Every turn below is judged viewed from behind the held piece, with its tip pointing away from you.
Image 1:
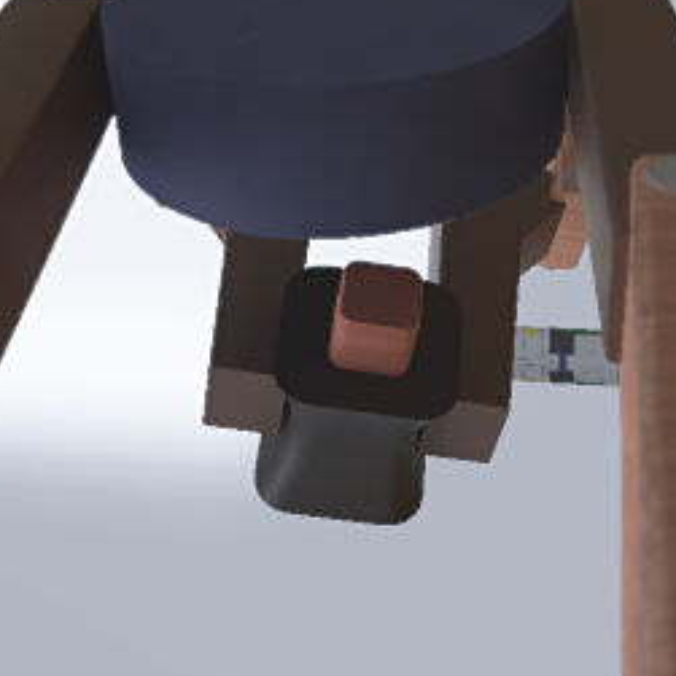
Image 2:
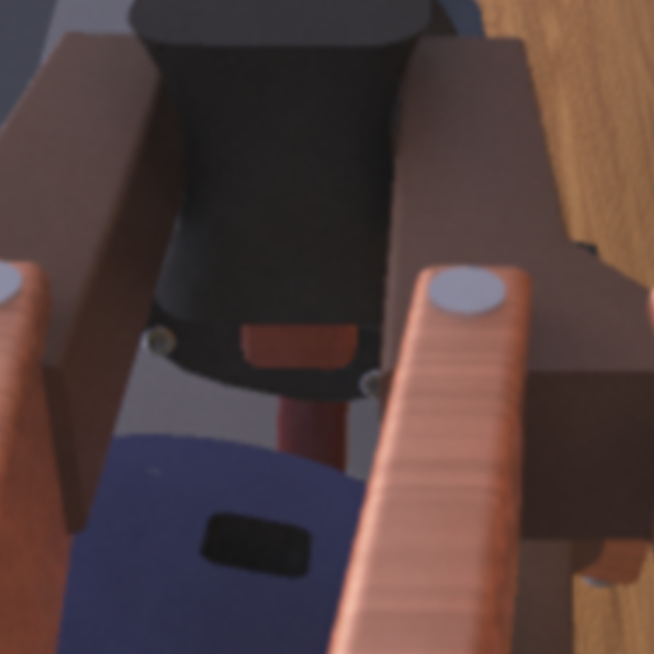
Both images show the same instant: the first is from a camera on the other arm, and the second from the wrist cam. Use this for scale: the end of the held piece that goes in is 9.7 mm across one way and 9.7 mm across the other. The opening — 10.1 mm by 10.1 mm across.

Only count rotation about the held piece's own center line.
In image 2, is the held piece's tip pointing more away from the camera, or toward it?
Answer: Away
